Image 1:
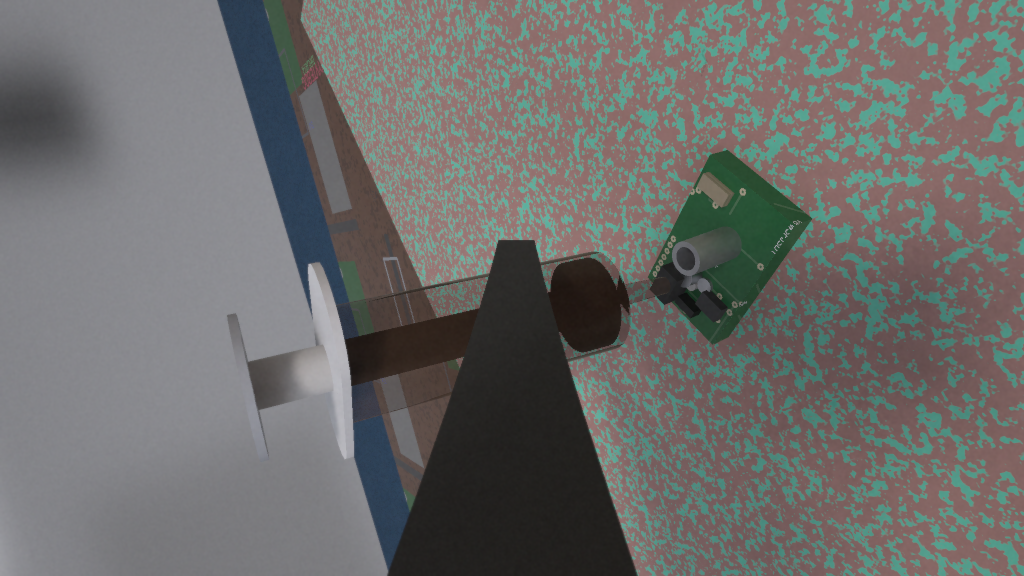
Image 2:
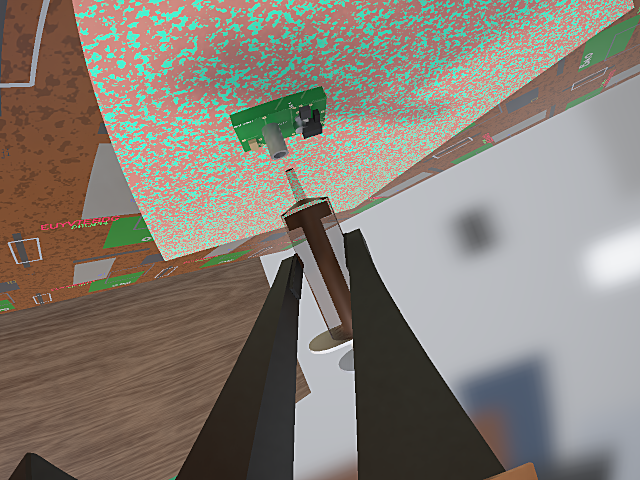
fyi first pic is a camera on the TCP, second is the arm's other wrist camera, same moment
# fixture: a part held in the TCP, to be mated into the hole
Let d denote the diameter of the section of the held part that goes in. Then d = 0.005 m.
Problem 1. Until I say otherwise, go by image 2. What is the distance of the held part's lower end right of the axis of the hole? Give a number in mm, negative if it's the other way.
1.6
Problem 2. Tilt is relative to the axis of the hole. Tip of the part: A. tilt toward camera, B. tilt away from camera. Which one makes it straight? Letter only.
B
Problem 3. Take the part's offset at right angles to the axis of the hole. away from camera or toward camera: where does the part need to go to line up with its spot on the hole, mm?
away from camera, 3.8 mm
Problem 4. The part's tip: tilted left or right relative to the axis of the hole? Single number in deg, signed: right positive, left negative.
-2
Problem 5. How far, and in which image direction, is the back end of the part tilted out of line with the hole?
2° to the right
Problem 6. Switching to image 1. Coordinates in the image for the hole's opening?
x=685, y=258
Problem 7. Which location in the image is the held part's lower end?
x=664, y=285
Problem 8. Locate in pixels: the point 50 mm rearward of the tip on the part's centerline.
x=469, y=333
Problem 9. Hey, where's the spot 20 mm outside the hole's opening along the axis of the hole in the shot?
x=626, y=281
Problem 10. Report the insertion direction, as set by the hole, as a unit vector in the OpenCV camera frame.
[0.82, -0.29, 0.49]
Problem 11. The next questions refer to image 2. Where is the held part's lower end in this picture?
x=289, y=169
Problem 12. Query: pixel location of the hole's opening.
x=279, y=155
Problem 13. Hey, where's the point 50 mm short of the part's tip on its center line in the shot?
x=331, y=273
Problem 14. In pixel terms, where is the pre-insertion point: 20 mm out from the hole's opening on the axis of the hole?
x=293, y=193
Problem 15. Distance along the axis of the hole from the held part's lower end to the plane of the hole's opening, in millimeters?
10.2 mm
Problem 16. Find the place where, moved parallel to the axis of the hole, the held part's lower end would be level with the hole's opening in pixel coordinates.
x=282, y=150
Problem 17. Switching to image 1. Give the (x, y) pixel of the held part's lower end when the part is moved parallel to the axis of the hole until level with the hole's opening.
x=694, y=273
